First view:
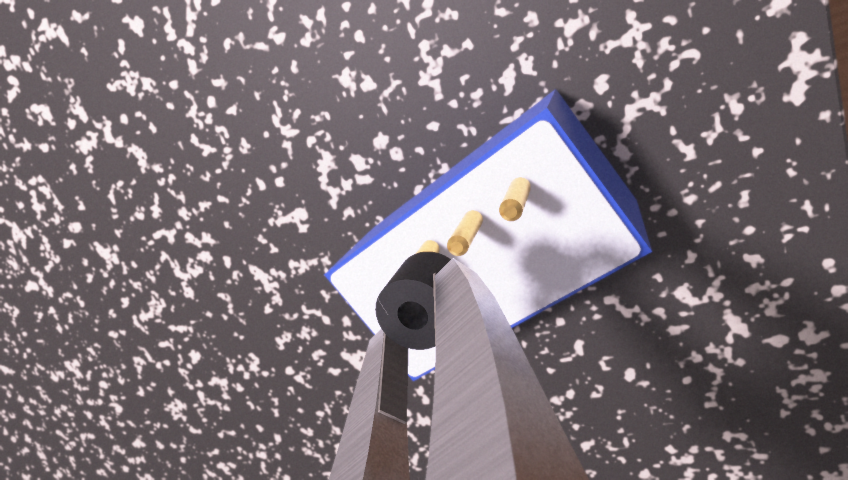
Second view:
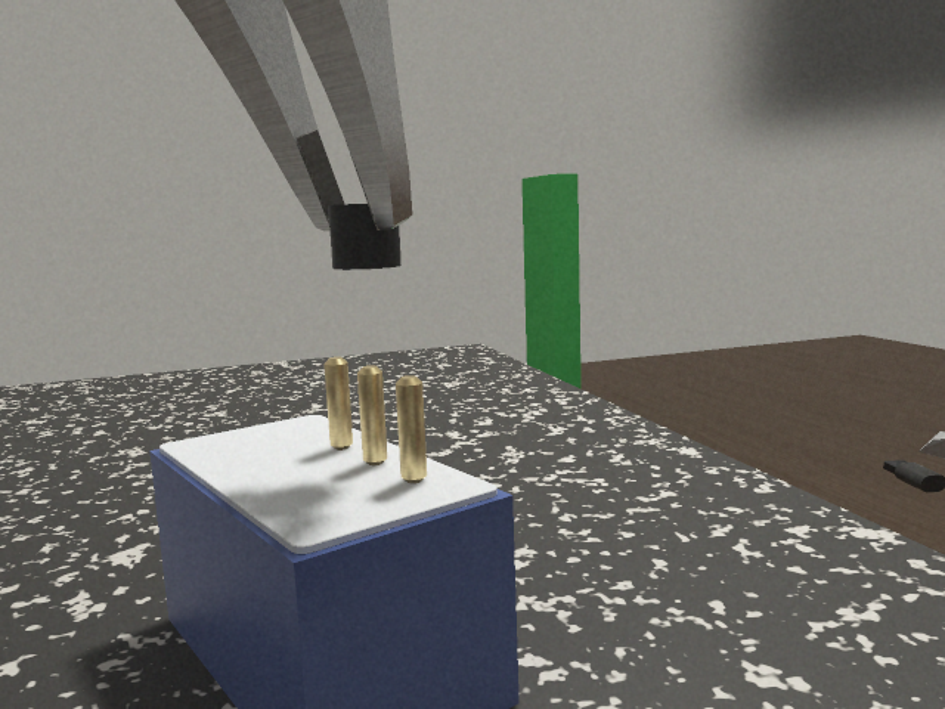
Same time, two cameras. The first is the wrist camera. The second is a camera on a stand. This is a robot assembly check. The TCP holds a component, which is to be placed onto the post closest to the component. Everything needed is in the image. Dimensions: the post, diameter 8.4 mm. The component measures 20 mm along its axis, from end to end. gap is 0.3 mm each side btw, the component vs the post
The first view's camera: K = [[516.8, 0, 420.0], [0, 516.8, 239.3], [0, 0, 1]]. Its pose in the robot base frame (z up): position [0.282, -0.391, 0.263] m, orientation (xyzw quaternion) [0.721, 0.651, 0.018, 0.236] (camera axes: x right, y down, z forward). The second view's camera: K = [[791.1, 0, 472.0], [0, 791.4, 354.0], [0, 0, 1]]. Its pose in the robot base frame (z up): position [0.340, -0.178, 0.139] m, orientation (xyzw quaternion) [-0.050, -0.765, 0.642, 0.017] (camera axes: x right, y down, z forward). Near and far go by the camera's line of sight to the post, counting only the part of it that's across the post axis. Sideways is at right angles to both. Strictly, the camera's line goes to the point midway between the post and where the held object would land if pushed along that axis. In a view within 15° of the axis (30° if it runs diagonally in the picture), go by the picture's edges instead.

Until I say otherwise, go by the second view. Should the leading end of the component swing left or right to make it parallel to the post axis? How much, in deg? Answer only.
0 degrees
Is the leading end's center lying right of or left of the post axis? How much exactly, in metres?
0.0012 m right
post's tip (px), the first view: [456, 247]
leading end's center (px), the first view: [431, 283]
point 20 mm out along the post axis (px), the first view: [443, 270]
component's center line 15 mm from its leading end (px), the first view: [418, 306]
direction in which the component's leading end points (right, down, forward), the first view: [0.28, -0.36, 0.89]
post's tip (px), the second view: [369, 366]
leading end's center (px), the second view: [367, 267]
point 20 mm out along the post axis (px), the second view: [365, 307]
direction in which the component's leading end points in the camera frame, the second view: [0.04, 0.98, 0.17]
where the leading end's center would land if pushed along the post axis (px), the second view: [373, 366]
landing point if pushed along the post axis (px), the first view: [455, 244]
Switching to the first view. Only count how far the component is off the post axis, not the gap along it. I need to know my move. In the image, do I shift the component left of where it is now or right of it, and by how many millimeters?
Right of it, 1.1 mm
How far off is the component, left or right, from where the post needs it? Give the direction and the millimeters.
1.1 mm left
